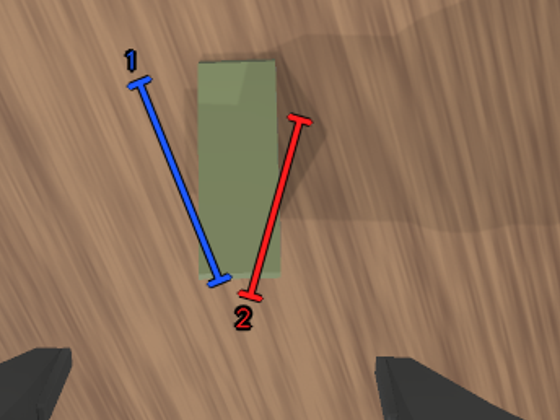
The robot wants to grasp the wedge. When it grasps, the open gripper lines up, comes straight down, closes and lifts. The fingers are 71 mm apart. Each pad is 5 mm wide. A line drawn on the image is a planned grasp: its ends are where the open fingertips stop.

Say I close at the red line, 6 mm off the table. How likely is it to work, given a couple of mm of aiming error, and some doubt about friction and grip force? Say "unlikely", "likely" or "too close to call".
unlikely
